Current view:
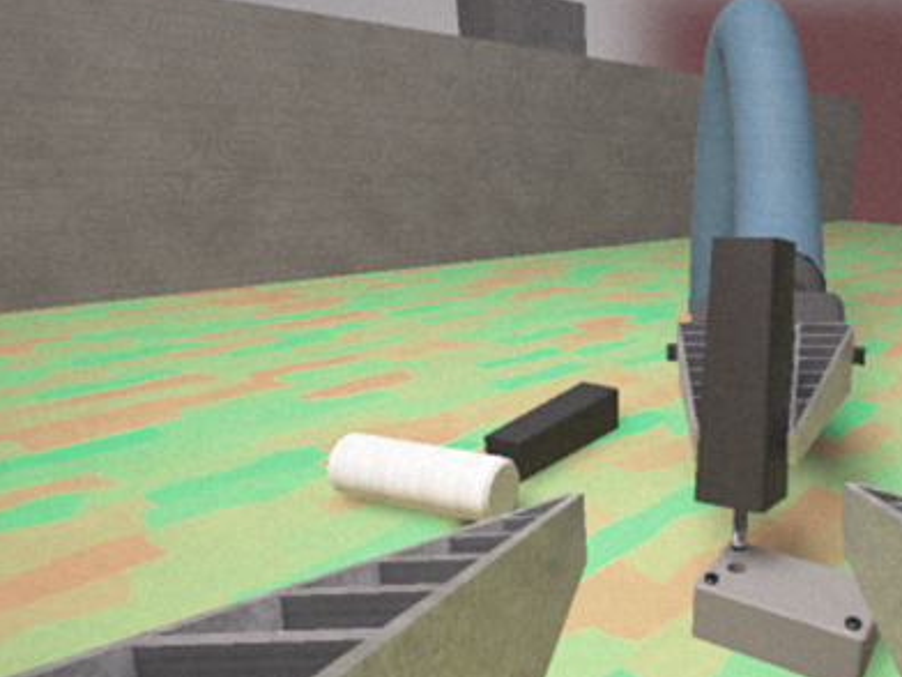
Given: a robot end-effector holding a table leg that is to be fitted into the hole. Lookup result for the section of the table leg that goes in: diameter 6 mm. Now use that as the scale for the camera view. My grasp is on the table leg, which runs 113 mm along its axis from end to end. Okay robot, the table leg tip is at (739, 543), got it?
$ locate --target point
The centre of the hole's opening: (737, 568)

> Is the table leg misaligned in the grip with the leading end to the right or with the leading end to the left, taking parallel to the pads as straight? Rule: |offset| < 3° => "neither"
neither

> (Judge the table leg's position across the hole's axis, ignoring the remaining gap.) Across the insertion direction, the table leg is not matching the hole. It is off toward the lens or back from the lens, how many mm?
Back from the lens, 7.8 mm.

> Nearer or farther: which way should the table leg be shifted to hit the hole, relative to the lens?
Nearer

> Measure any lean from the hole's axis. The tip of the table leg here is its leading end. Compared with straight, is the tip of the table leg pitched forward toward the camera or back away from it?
The tip is pitched forward toward the camera.

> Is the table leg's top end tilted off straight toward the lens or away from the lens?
Away from the lens, 11.1 degrees.

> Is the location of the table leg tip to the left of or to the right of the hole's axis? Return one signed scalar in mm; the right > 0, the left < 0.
0.1

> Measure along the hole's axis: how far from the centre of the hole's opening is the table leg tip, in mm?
5.8 mm

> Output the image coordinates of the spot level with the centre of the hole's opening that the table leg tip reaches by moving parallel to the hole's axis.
(738, 556)
